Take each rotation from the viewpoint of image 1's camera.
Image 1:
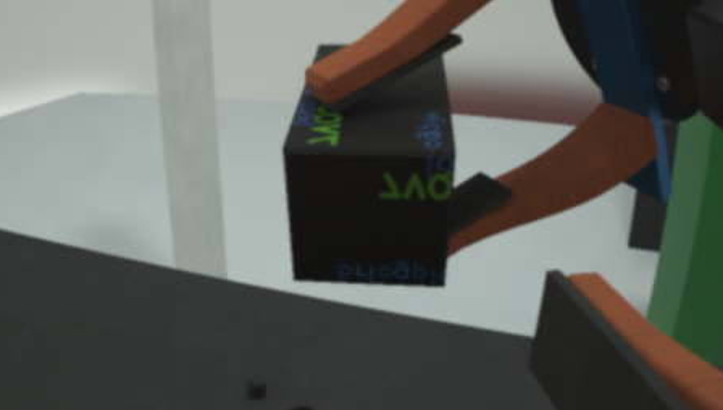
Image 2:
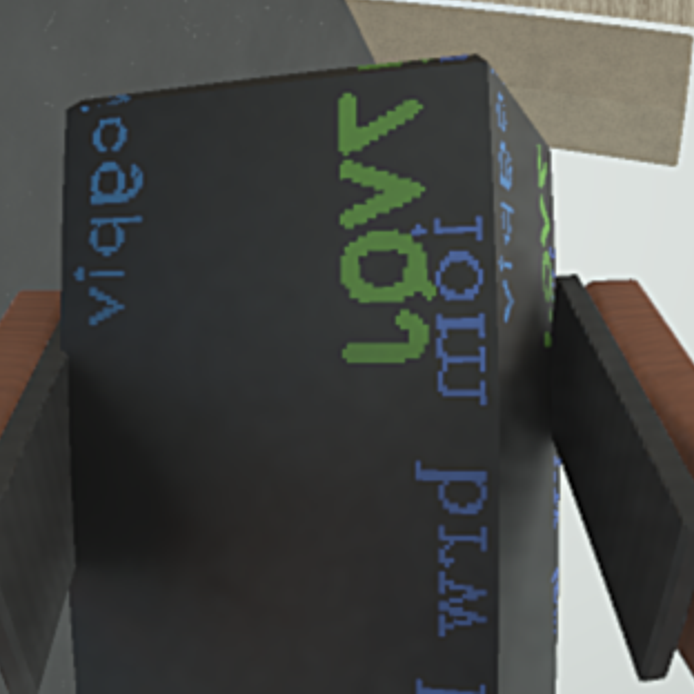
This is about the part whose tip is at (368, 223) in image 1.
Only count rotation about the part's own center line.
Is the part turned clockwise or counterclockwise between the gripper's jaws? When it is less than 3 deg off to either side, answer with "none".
Clockwise
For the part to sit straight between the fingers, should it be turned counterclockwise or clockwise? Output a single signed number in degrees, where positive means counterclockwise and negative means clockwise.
20.9
